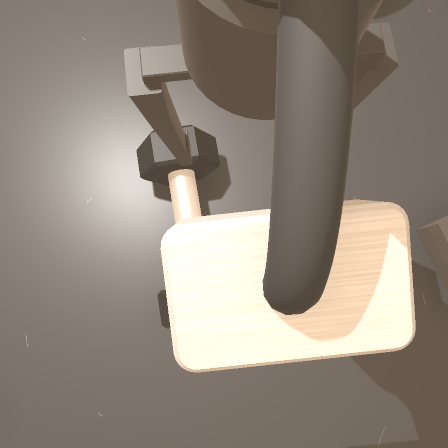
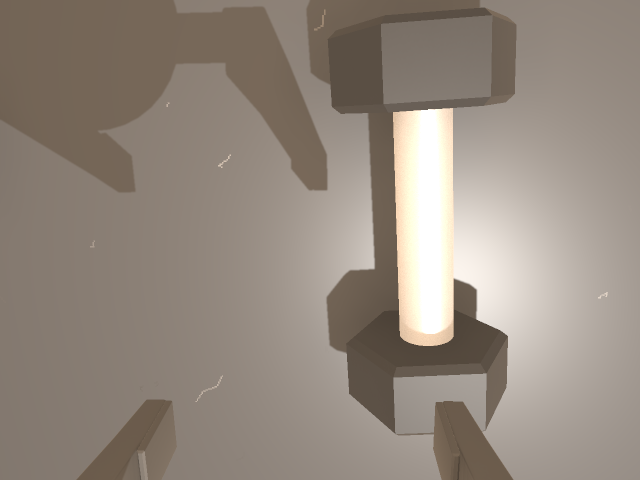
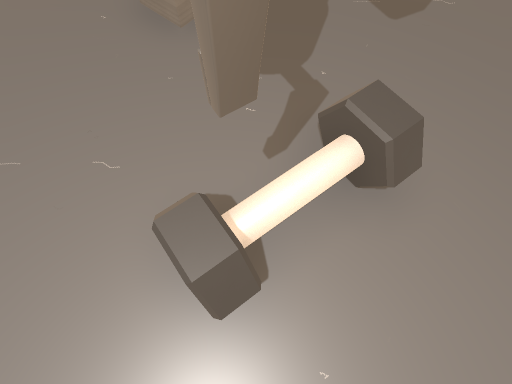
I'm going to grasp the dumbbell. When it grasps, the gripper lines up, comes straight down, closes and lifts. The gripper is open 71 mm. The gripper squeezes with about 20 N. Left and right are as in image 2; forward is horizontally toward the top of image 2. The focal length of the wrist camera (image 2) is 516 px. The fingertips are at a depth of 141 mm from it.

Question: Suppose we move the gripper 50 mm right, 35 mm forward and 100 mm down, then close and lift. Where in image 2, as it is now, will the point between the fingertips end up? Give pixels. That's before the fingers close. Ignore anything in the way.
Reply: (431, 220)

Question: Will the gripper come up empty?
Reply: No

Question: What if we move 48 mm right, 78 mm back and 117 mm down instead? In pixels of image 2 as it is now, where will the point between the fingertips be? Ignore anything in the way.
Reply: (409, 420)

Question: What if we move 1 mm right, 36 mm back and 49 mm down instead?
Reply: (314, 430)
